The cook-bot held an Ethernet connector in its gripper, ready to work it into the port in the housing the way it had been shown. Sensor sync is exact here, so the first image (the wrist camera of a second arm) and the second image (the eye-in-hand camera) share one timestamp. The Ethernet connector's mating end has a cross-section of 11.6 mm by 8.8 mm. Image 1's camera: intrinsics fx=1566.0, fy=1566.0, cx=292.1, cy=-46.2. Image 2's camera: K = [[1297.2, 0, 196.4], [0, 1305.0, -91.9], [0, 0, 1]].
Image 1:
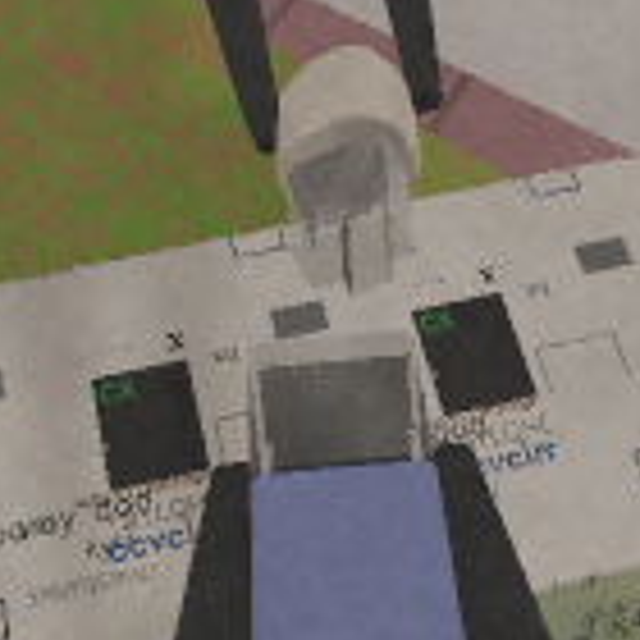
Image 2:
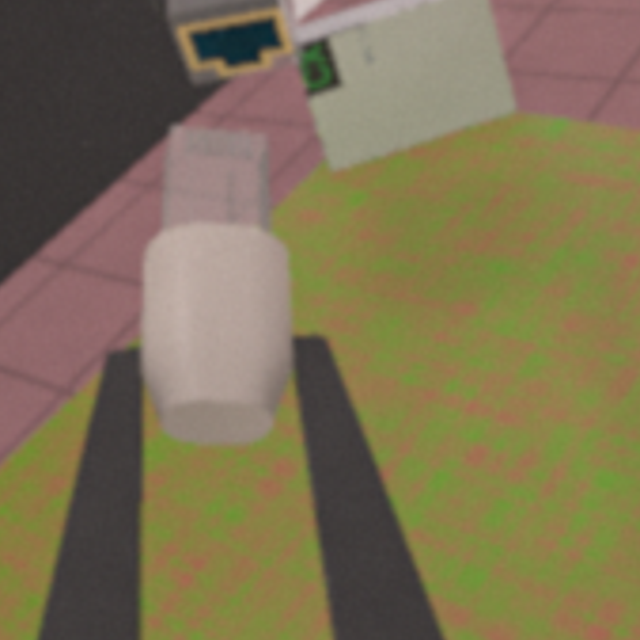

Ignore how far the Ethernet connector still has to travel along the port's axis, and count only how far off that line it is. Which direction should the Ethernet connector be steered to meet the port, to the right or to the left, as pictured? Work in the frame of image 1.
It should be steered to the left.

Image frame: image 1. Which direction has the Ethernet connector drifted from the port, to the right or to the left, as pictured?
It has drifted to the right.

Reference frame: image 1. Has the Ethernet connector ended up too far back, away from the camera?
No

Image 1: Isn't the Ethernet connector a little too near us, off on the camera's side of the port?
Yes

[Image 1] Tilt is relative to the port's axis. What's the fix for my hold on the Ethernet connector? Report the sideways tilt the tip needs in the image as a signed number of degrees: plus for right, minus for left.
3°

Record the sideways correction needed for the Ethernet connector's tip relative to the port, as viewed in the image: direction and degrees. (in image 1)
Right, 3°
